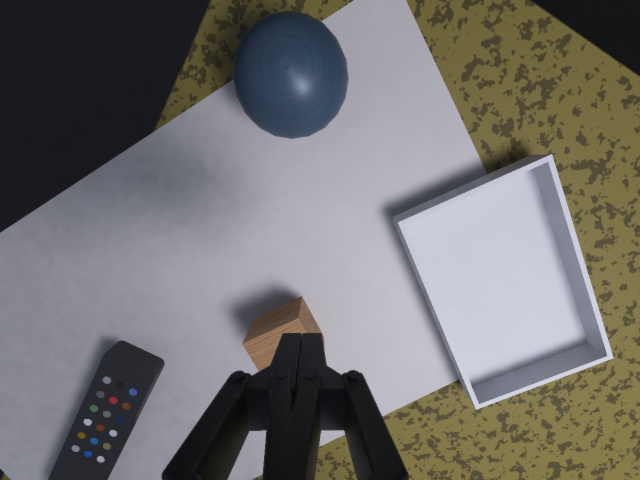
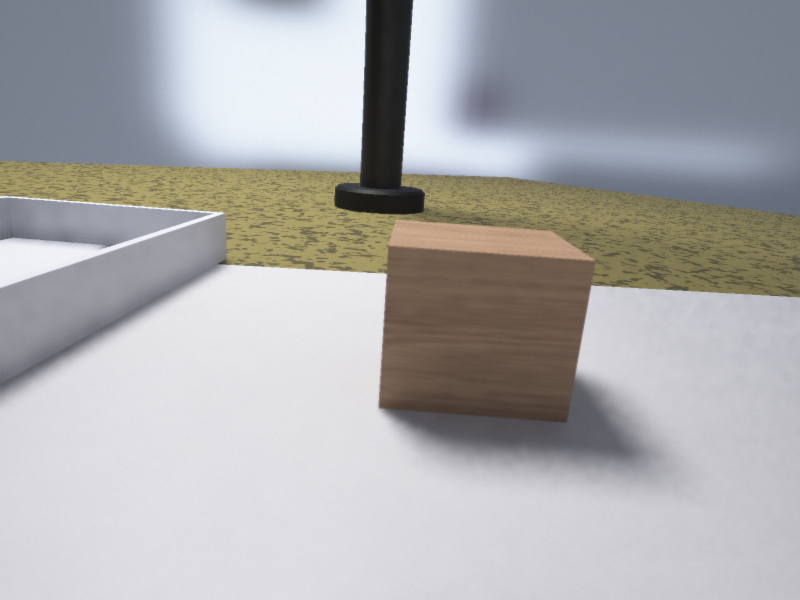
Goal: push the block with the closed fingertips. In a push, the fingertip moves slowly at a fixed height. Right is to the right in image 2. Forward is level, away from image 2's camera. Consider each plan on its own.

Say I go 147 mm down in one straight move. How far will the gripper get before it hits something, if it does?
About 132 mm

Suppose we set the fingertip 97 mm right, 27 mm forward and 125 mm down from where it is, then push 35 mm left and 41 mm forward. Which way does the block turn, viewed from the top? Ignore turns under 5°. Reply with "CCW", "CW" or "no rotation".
CCW

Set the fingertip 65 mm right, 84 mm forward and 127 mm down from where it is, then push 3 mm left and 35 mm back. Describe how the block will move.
It slides, and turns clockwise by about 25° (seen from above).

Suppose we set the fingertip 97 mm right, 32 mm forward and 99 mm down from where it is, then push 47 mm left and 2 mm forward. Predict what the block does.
It slides, and turns clockwise by about 30° (seen from above).

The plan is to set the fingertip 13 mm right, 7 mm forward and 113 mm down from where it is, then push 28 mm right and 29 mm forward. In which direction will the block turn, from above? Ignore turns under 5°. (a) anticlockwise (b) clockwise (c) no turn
b

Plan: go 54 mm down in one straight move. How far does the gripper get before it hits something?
All the way
